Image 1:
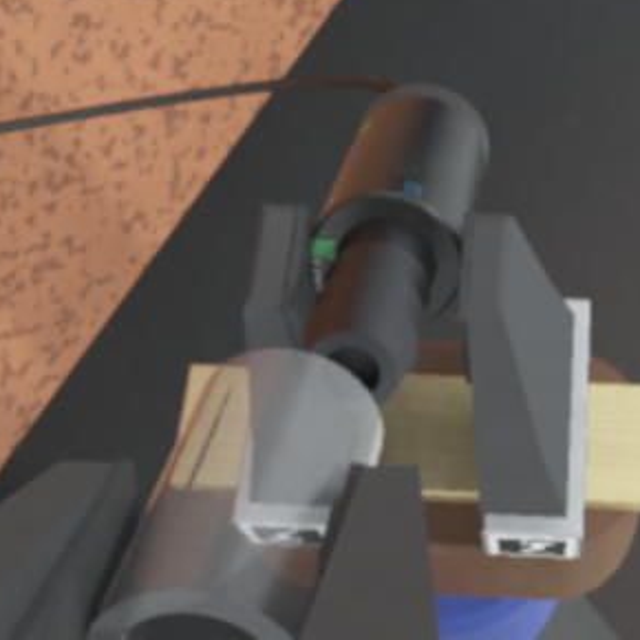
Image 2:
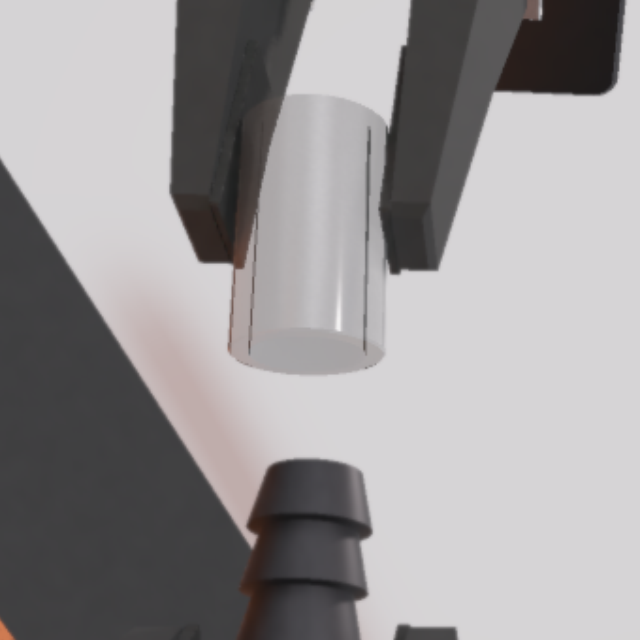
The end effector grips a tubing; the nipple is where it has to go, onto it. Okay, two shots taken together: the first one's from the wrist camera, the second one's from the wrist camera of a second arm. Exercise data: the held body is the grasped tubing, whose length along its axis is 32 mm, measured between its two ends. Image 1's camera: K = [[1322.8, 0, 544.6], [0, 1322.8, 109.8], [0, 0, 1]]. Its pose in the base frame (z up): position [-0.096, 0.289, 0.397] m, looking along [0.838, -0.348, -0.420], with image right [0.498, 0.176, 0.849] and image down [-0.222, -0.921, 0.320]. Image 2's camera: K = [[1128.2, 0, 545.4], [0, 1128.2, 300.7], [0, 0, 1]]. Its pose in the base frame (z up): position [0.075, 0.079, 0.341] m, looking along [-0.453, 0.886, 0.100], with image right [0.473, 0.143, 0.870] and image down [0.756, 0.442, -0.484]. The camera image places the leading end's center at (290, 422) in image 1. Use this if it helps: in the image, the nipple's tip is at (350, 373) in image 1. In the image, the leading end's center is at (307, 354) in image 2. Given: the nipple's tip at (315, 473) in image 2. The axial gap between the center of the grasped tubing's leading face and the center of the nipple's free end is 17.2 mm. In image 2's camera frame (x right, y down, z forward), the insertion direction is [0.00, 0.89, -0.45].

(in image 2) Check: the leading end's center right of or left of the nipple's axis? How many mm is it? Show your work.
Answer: Leading end at (307, 354), nipple at (315, 473)
Gap along the axis ≈ 17.2 mm
Pushed straight on, it lands at (294, 484)
Its miss has a component of 19.9 px left
Scale that way ≈ 8.54 px/mm
Offset = 19.9 / 8.54 = 2.3 mm
Answer: Left, 2.3 mm
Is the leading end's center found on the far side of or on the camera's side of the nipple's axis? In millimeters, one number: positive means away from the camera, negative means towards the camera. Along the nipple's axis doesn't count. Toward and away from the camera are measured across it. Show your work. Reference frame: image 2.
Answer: Image 2: leading end at (307, 354), nipple at (315, 473)
Image 1: leading end at (290, 422), nipple at (350, 373)
Let g be the gap along the axis, d the offset away from image 2's camera, and s the offset to the right in image 2
s ≈ -2.3 mm
In image 2 it looks 14.9 mm out along the axis: 0.95 g - 0.3 d = 14.9
In image 1 it looks 6.6 mm out along the axis: 0.55 g - 0.73 d - 0.4 s = 6.6
Solving: g = 17.4 mm, d = 5.3 mm
Answer: 5.3
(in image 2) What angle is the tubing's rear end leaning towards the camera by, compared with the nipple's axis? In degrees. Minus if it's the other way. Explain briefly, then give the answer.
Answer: Leading end at (307, 354)
30 mm back along its center line: (316, 145)
If it were straight, that would be at (327, 158)
The difference has a component of 12.7 px towards the camera
At about 4.0 px/mm, that's 12.7 / 4.0 = 3.2 mm
Its rear end leans asin(3.2 / 30) = 6° that way, so its leading end points away from the camera
Answer: 6
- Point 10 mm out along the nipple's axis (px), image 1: (335, 420)
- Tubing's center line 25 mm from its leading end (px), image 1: (223, 608)
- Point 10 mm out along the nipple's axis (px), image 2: (322, 394)
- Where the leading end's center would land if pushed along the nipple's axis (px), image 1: (321, 339)
